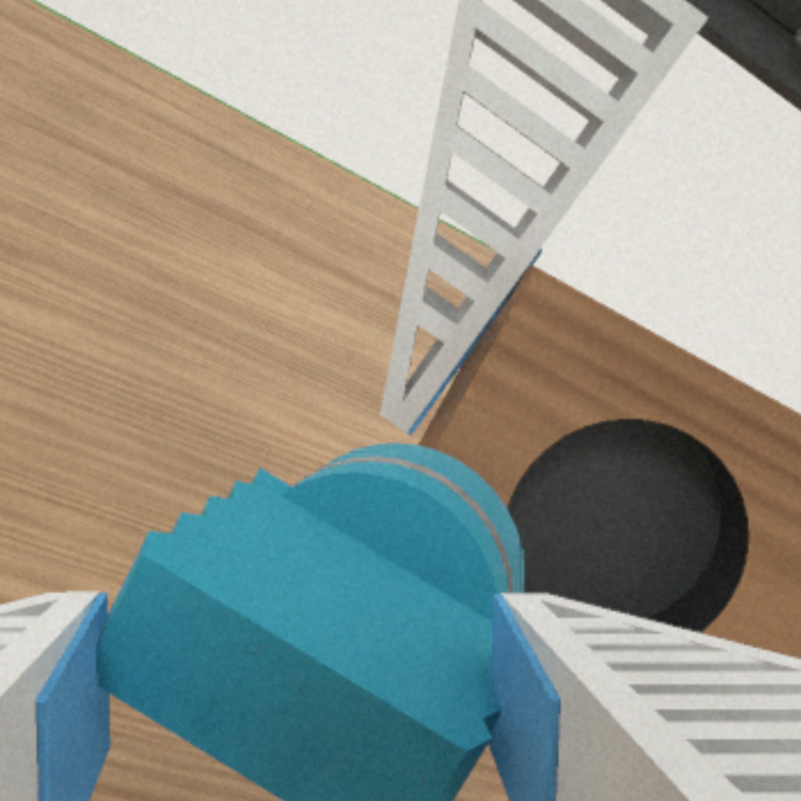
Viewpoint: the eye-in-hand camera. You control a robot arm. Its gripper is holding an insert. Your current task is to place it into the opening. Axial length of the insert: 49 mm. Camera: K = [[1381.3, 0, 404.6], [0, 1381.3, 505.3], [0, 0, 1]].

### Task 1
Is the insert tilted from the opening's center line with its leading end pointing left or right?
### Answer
Right
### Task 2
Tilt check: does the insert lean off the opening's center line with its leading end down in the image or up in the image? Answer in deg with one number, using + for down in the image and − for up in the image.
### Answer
-2
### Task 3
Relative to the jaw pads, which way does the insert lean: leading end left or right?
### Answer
Right
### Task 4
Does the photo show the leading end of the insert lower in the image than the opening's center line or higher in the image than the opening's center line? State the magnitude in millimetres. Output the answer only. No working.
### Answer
Higher, 1 mm
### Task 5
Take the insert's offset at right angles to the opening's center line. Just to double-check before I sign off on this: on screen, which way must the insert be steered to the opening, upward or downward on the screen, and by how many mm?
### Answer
Downward, 1 mm
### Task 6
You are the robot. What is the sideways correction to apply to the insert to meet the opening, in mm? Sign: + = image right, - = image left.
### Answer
+28 mm
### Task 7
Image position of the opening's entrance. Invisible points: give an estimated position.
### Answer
[625, 541]
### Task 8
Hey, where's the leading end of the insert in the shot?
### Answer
[402, 564]
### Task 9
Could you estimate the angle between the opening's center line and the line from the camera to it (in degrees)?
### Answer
15 degrees
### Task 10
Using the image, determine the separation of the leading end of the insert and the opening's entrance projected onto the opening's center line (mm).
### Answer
16 mm
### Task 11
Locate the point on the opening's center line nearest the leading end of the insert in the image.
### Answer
[646, 570]
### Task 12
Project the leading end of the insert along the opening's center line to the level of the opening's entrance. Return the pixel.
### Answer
[402, 535]
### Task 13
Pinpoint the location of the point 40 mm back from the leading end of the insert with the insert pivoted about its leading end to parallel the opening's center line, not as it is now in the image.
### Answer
[400, 670]
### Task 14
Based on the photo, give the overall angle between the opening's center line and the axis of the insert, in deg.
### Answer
13 degrees
